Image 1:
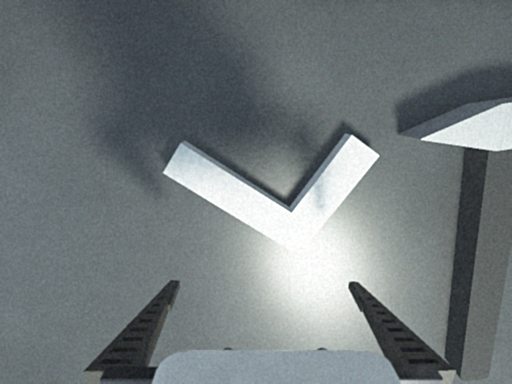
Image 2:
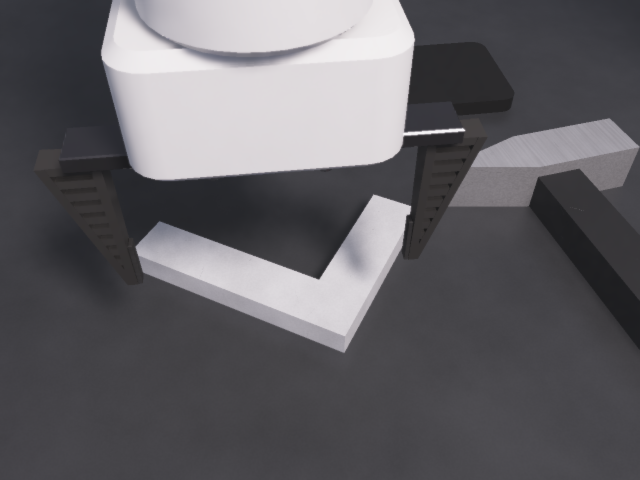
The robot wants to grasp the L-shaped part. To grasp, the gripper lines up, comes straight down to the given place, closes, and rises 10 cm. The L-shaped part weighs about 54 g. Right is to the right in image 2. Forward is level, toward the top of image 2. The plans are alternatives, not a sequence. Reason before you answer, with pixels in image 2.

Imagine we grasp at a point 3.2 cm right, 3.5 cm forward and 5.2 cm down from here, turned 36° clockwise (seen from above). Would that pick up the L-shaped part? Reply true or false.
Open fingertips: (258, 249) and (446, 326)
Their height above the table: 0.5 cm
Way in: clear.
The fingers overlap it by 0.8 cm from their tips.
Width at the pads: 2.4 cm
Once gripped, the pads press on it head-on.
Weight: about 54 g
Center of mass: (292, 270), 3.0 cm horizontally from the middle of where it's gripped
The pads can hold that.
Answer: true

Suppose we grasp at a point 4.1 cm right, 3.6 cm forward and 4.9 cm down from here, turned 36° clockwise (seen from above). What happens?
Open fingertips: (276, 242) and (466, 319)
Their height above the table: 0.8 cm
Way in: clear.
The fingers overlap it by 0.5 cm from their tips.
Width at the pads: 2.4 cm
Once gripped, the pads press on it head-on.
Weight: about 54 g
Center of mass: (292, 270), 3.1 cm horizontally from the middle of where it's gripped
The pads can hold that.
Answer: It's held firmly, and lifts cleanly.

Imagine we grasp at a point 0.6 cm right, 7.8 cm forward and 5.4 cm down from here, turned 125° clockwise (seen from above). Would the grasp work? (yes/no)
Open fingertips: (247, 290) and (341, 172)
Their height above the table: 0.3 cm
Way in: a finger hits the L-shaped part at (247, 282).
Answer: no

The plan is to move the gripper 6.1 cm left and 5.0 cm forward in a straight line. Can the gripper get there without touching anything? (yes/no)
Path of the gripper's tip: (275, 267) to (146, 185)
Height above the table: 5.7 cm to 5.7 cm
Nothing is in the way.
Answer: yes

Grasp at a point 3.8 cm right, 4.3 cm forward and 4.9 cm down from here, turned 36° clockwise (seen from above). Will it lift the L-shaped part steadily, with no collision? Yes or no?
Open fingertips: (271, 233) and (457, 308)
Their height above the table: 0.8 cm
Way in: clear.
The fingers overlap it by 0.5 cm from their tips.
Width at the pads: 2.4 cm
Once gripped, the pads press on it head-on.
Weight: about 54 g
Center of mass: (292, 270), 3.4 cm horizontally from the middle of where it's gripped
The pads can hold that.
Answer: Yes
